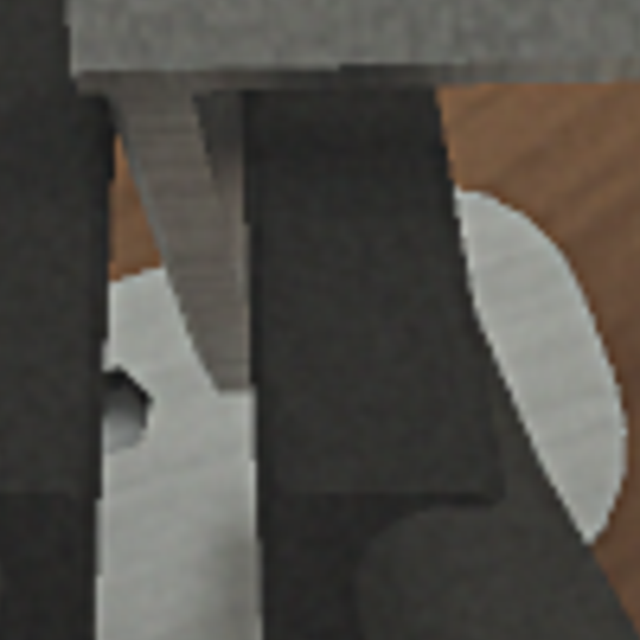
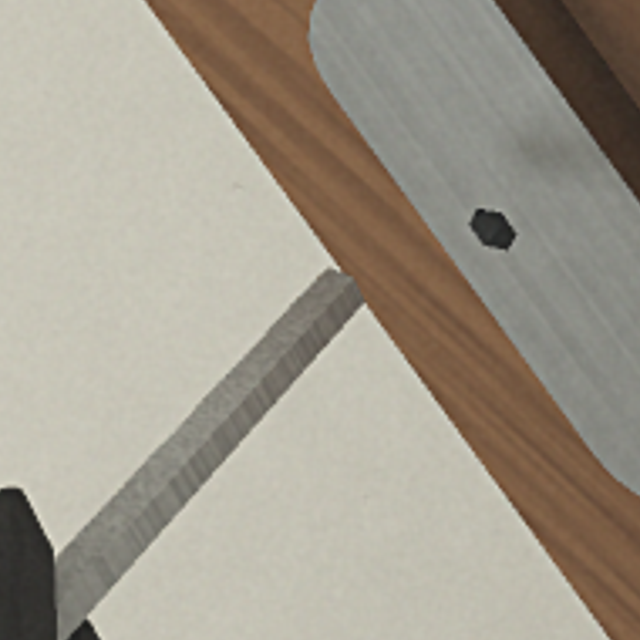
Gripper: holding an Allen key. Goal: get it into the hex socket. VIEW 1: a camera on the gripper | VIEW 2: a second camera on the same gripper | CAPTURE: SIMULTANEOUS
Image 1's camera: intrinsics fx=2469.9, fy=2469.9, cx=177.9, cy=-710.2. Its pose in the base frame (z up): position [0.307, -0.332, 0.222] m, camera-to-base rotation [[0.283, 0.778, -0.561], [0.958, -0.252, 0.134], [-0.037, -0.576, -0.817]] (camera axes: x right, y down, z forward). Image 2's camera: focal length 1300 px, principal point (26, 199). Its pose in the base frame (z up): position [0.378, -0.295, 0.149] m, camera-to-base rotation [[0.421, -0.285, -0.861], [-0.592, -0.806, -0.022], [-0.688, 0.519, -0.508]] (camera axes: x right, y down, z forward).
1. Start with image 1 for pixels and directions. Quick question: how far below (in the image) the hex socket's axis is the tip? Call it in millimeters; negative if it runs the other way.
2
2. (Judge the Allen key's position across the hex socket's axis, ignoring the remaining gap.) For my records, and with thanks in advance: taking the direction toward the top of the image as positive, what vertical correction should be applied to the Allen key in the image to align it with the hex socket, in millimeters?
+2 mm
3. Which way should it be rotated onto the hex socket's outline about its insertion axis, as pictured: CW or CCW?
CCW
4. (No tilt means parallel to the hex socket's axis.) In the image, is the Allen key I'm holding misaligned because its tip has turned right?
Yes
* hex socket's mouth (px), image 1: (110, 411)
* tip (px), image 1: (241, 349)
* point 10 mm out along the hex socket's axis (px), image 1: (101, 380)
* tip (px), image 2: (342, 288)
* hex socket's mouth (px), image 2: (492, 229)
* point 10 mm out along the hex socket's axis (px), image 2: (447, 277)
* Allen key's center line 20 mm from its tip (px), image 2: (228, 412)
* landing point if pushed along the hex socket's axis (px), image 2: (475, 157)
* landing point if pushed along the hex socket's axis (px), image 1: (248, 436)
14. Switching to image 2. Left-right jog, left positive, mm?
-7 mm
